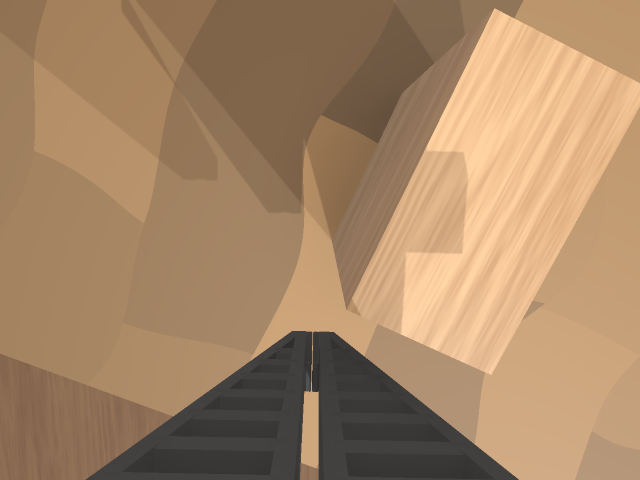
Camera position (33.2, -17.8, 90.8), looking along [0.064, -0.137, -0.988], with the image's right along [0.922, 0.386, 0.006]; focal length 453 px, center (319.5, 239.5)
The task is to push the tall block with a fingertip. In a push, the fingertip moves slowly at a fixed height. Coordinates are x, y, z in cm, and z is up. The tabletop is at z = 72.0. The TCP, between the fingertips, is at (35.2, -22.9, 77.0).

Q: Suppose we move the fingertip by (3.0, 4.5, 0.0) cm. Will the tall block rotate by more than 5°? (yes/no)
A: yes
